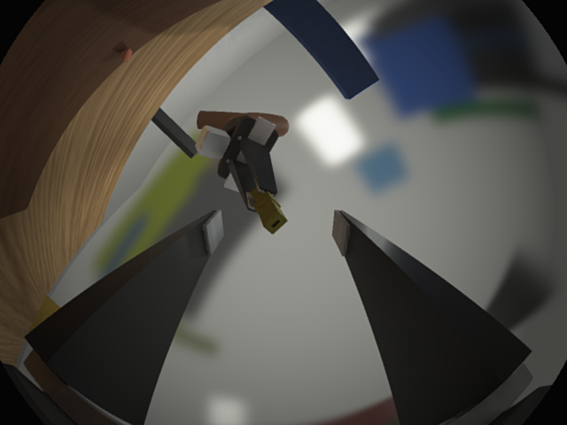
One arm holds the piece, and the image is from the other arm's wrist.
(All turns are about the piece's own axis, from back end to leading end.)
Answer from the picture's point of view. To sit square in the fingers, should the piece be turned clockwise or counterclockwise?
counterclockwise
